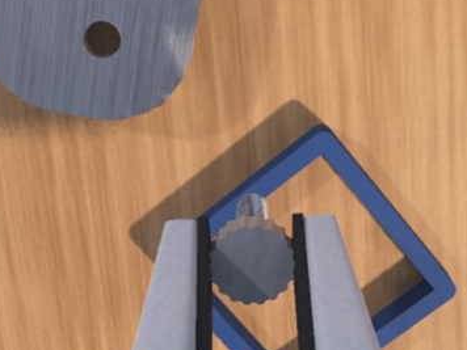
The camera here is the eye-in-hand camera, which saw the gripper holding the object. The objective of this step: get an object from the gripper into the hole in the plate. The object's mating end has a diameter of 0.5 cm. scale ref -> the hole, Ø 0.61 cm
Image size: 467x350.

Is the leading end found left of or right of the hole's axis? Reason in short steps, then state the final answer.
Leading end at (251, 206), hole at (102, 39)
Gap along the axis ≈ 11.5 mm
Pushed straight in, it lands at (250, 185)
Its miss has a component of 144.9 px right
Scale that way ≈ 5.92 px/mm
Offset = 144.9 / 5.92 = 24.5 mm
So: right
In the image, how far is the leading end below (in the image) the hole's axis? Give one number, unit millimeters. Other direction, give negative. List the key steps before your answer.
Leading end at (251, 206), hole at (102, 39)
Gap along the axis ≈ 11.5 mm
Pushed straight in, it lands at (250, 185)
Its miss has a component of 145.6 px down in the image
Scale that way ≈ 5.77 px/mm
Offset = 145.6 / 5.77 = 25.2 mm
So: 25.2
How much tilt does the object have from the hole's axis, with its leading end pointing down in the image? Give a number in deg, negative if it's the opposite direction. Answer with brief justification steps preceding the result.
Leading end at (251, 206)
20 mm back along its center line: (252, 260)
If it were straight, that would be at (252, 254)
The difference has a component of 5.5 px down in the image
At about 6.72 px/mm, that's 5.5 / 6.72 = 0.8 mm
Its back end leans asin(0.8 / 20) = 2° that way, so its leading end points up in the image
So: -2
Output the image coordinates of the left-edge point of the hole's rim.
(83, 39)
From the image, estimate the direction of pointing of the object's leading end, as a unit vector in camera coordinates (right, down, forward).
[-0.01, -0.32, 0.95]
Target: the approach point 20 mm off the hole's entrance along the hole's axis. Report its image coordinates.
(79, 59)
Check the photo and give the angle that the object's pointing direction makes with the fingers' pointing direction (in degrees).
28
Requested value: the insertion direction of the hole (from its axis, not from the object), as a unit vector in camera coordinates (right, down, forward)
[-0.01, -0.28, 0.96]
